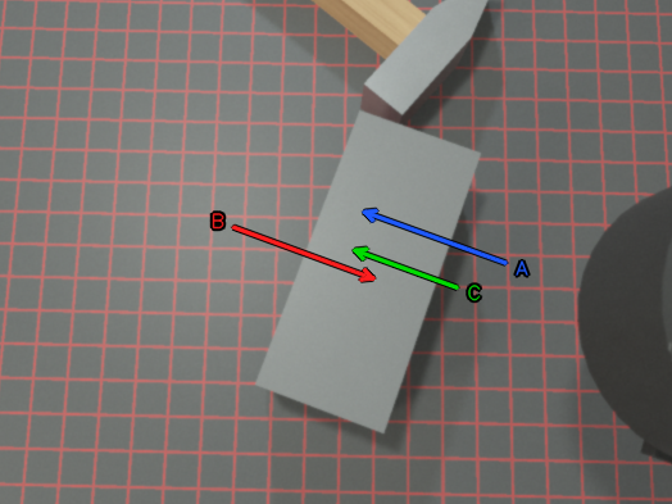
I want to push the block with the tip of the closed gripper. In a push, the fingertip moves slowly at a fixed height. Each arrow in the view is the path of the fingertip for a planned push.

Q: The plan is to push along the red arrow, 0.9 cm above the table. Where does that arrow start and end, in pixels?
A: From (233, 227) to (372, 278)

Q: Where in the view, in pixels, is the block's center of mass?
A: (367, 272)

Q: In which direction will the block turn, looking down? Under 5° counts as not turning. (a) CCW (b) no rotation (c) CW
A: b
